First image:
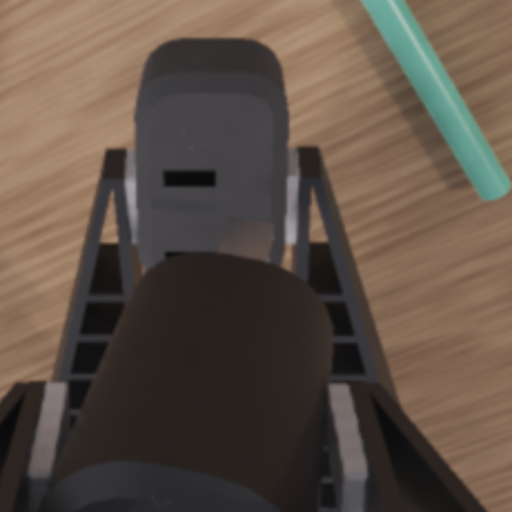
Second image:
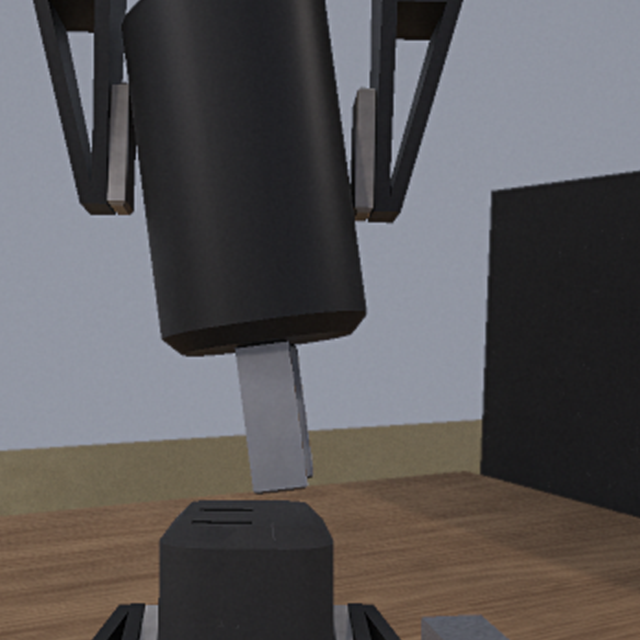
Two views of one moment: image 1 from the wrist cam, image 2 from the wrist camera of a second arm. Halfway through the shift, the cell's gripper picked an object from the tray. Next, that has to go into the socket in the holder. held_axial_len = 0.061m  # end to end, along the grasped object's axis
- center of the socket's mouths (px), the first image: [189, 219]
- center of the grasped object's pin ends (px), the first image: [245, 264]
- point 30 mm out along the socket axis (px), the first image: [182, 334]
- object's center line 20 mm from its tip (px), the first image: [226, 342]
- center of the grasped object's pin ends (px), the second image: [285, 485]
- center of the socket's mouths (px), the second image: [224, 515]
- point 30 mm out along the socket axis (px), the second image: [226, 285]
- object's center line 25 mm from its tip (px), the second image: [259, 287]
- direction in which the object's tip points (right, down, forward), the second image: [0.13, 0.99, -0.03]
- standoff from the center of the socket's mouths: 4 mm
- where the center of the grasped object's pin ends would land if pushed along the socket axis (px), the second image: [285, 521]
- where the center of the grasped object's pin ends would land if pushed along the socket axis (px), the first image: [244, 250]

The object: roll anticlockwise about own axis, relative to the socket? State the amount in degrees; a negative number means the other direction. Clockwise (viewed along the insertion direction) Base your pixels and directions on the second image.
-7

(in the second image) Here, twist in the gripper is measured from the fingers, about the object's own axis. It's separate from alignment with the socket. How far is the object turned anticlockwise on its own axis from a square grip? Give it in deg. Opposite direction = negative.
-6

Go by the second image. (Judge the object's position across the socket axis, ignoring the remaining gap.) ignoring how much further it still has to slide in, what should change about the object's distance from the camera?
make it farther

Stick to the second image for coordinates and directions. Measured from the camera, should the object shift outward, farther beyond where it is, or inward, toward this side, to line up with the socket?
Outward

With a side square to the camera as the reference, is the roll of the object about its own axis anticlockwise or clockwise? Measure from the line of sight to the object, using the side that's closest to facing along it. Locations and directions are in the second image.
clockwise

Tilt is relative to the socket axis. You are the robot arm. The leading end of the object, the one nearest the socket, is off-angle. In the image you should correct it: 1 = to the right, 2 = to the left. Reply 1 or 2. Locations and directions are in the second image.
2

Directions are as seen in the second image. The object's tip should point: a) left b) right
a

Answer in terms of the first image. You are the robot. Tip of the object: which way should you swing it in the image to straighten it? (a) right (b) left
b

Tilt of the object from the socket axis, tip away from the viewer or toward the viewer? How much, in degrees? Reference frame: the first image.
0°
